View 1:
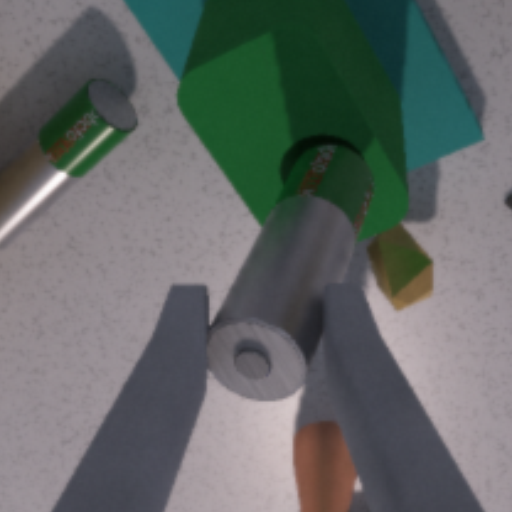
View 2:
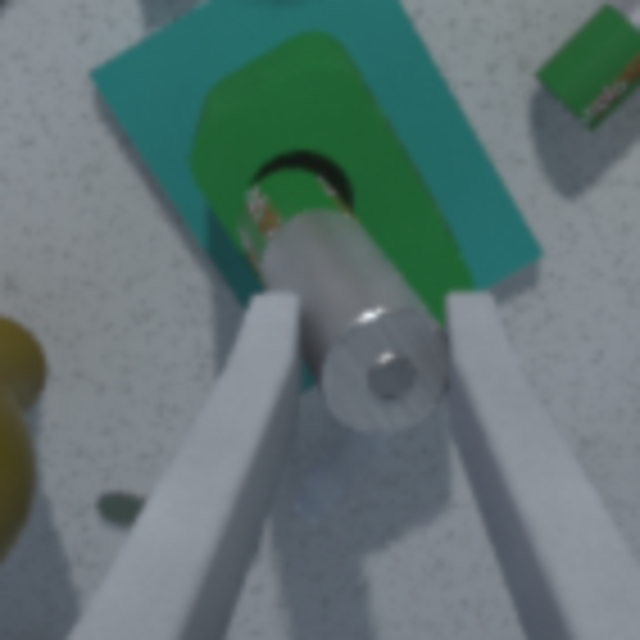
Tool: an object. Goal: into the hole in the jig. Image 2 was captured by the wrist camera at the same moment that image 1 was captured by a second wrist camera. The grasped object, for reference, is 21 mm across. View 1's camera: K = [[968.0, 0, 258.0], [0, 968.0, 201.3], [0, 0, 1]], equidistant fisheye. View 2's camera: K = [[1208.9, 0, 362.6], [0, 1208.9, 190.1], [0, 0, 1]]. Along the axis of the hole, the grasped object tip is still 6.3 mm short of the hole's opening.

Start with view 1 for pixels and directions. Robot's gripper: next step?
Swing the object's back end 12° to the right and 4° further from the camera, pivoting on its leading end. Shift the object 3 mm to the left and 1 mm further from the camera. Then push it straight in.
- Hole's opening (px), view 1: [323, 171]
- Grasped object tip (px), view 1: [333, 181]
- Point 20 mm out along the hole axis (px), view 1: [321, 218]
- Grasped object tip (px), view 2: [288, 218]
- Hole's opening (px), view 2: [300, 202]
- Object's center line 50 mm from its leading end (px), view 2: [354, 319]
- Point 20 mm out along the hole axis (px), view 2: [303, 231]
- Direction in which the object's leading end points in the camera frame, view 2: [-0.27, -0.31, 0.91]
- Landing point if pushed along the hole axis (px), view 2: [288, 209]
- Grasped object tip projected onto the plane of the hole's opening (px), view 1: [334, 167]
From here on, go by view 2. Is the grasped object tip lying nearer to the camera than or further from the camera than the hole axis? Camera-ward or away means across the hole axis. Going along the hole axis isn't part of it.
Further
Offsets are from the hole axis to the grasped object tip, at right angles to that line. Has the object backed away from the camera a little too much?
Yes
